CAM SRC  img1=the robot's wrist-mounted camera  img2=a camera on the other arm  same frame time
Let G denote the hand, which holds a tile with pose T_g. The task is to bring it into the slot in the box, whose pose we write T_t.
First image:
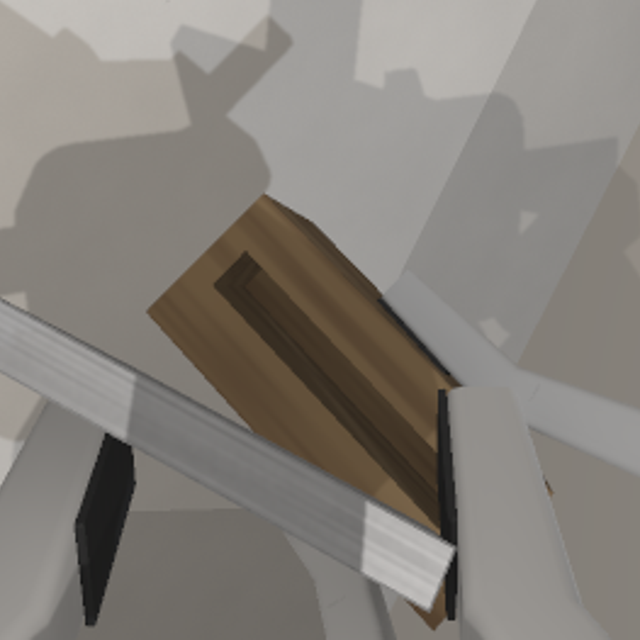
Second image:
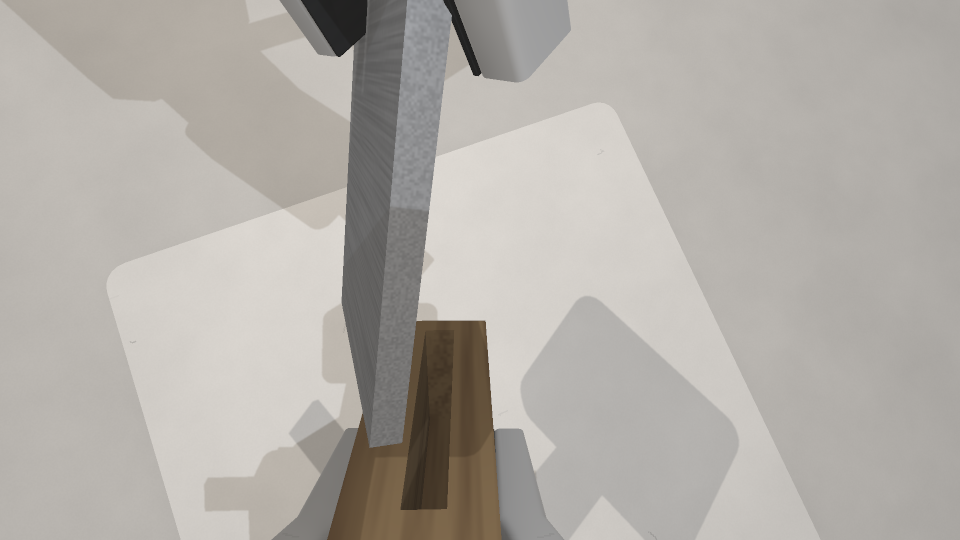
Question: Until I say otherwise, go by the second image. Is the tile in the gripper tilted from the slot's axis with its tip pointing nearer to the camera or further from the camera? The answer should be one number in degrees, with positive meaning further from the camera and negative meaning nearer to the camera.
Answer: -3
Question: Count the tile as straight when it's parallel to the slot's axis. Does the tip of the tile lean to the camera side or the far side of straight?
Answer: It leans to the camera side, by 3°.
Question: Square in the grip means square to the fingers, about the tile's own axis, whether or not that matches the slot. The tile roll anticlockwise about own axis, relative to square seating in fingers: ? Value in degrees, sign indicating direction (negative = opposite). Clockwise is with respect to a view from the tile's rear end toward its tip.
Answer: -27
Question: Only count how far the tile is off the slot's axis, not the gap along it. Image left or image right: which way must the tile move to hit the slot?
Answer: Image right
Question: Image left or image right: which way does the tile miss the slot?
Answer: Image left
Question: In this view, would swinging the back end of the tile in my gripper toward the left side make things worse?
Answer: No
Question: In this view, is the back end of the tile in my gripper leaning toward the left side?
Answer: No
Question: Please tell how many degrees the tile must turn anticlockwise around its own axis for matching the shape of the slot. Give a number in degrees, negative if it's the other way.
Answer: -19
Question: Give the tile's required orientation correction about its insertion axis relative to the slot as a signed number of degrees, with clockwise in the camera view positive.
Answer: 19°
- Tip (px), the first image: (268,461)
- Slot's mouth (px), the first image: (338,385)
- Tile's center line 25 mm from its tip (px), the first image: (247,454)
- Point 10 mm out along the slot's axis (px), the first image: (332,390)
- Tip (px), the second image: (365,358)
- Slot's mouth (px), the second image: (433,398)
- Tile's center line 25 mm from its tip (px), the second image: (374,229)
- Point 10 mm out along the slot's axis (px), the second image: (431,357)
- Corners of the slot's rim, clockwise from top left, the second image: (425,330), (454,330), (447,509), (400,510)
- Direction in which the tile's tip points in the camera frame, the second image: [-0.15, 0.92, 0.35]
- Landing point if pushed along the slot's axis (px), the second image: (370,400)
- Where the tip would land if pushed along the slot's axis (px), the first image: (279,451)
